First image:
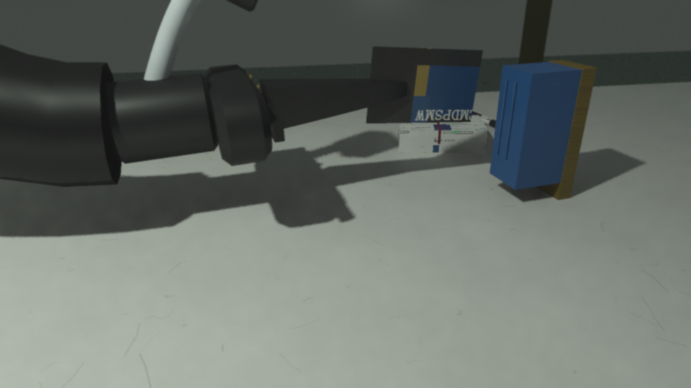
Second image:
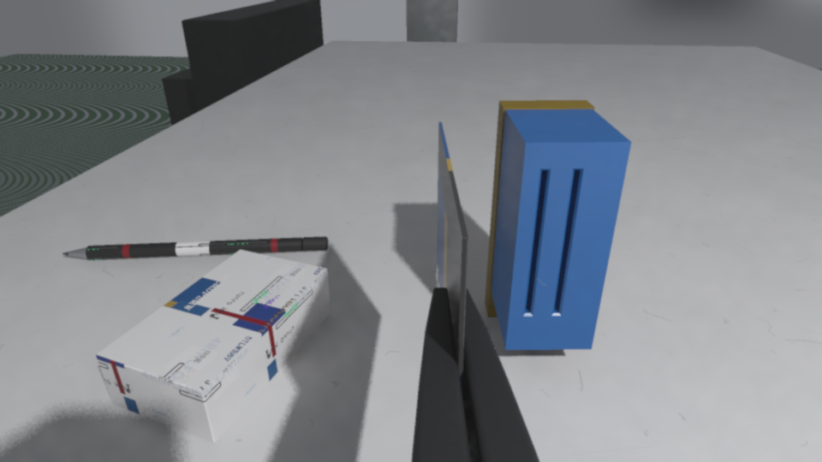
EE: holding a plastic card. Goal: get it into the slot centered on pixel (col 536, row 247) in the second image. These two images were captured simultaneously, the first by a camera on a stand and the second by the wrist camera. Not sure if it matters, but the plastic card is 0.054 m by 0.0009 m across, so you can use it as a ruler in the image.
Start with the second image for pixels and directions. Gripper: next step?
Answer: Swing the plastic card's back end 5° away from the viewer, pivoting on its tip. Move the plastic card 26.5 mm to the right and 25.9 mm away from the viewer. Then guide it straight in.
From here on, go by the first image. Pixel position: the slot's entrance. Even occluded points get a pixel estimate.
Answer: (502, 119)
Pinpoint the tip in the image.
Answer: (476, 87)
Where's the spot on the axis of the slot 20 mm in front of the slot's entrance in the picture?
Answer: (477, 122)
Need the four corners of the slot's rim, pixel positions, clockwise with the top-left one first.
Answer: (506, 81), (507, 81), (498, 156), (496, 155)
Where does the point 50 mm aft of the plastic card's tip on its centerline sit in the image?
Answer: (416, 86)
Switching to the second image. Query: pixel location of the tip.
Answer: (438, 206)
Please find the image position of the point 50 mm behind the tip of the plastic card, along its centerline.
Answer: (447, 281)
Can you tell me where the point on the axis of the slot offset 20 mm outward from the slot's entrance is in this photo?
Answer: (550, 280)
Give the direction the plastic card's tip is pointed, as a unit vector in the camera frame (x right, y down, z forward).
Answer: [0.01, -0.38, 0.92]
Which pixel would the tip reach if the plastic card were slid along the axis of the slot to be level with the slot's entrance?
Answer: (438, 203)
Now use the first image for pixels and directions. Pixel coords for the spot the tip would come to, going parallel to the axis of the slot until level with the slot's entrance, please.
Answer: (479, 86)
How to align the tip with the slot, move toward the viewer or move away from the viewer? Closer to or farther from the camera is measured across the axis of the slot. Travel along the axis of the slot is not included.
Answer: Toward
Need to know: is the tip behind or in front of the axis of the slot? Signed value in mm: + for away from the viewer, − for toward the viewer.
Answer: 27.1
